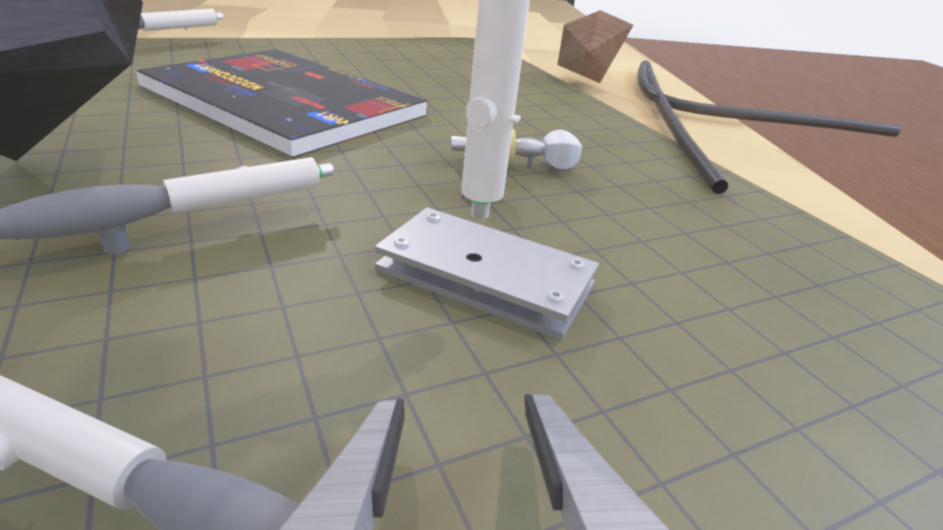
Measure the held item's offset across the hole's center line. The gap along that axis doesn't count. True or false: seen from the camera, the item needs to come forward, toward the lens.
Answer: False
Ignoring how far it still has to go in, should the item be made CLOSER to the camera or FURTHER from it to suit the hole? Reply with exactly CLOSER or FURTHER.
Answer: FURTHER
